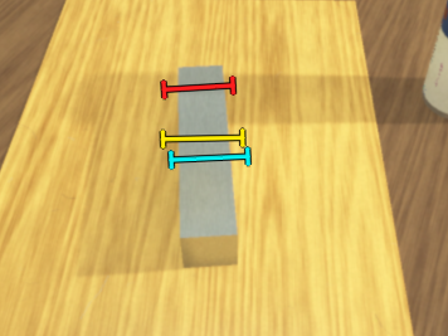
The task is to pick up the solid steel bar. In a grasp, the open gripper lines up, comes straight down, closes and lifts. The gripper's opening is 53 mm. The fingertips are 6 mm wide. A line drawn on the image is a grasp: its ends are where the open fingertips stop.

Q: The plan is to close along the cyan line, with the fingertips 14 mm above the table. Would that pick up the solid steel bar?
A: Yes.
